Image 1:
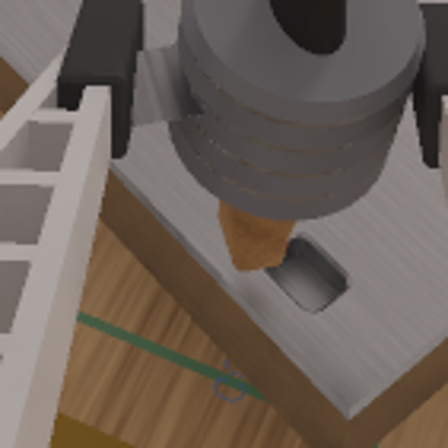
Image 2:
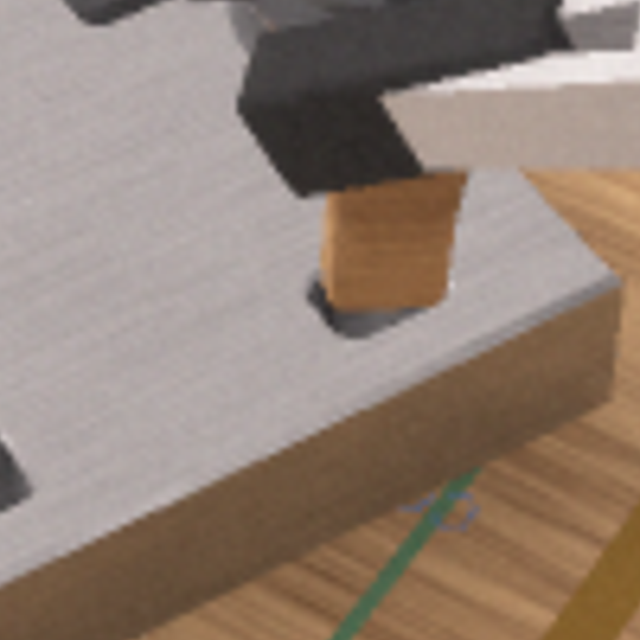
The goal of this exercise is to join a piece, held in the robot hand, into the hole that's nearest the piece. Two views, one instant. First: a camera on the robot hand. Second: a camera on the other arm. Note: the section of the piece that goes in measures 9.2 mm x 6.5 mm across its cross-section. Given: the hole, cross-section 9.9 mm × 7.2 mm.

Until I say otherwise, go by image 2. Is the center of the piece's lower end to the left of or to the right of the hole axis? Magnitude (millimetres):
right, 0.4 mm
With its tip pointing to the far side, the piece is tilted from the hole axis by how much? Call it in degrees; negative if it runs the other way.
-4
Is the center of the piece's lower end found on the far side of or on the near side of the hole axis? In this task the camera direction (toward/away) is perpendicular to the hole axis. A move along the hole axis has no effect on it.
near side
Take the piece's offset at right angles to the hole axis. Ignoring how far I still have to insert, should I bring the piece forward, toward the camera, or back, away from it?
I should bring it back.
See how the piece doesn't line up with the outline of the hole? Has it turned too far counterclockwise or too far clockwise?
clockwise
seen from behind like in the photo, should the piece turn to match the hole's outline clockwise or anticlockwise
anticlockwise
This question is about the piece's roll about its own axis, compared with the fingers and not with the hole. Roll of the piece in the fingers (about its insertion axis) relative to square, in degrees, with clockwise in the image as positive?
-18°
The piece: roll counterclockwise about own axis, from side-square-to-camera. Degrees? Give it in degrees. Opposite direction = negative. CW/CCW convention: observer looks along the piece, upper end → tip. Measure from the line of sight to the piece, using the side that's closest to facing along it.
+12
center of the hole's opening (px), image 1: (305, 271)
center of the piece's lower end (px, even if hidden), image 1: (249, 237)
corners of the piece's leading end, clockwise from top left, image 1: (216, 211), (263, 203), (283, 264), (235, 273)
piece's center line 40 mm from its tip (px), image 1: (296, 46)
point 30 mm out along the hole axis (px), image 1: (324, 131)
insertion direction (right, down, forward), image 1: [0.00, 0.72, 0.69]
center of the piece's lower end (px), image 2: (382, 280)
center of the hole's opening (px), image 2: (376, 287)
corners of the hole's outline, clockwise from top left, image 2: (301, 283), (404, 235), (452, 291), (348, 340)
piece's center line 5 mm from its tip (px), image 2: (387, 233)
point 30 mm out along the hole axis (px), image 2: (381, 12)
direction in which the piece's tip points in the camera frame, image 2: [-0.03, 0.66, 0.75]
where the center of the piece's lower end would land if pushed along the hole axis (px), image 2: (380, 362)
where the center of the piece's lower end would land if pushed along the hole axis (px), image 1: (246, 279)
